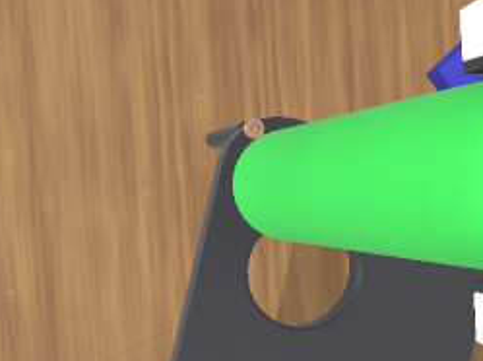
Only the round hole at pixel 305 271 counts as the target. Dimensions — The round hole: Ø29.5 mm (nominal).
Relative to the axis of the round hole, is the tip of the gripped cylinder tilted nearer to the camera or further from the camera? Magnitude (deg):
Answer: 0 deg
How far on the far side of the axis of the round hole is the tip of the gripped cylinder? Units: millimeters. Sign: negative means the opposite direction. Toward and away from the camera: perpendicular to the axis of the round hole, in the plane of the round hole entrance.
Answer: -10
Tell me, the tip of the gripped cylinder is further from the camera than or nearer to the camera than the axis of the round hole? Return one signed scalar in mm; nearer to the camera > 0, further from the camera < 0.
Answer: 10
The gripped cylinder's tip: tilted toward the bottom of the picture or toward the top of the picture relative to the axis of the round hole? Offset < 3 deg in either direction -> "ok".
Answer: ok
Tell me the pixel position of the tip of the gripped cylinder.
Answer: (289, 185)
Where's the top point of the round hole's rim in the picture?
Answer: (311, 215)
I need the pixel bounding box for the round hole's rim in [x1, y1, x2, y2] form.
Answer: [249, 215, 358, 327]
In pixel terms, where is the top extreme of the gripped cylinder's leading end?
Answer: (294, 130)
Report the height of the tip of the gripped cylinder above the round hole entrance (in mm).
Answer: 11 mm
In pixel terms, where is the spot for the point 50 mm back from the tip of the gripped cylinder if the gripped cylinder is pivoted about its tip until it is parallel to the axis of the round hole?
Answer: (365, 181)
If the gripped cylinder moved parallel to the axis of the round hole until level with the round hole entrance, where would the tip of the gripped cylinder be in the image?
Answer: (276, 185)
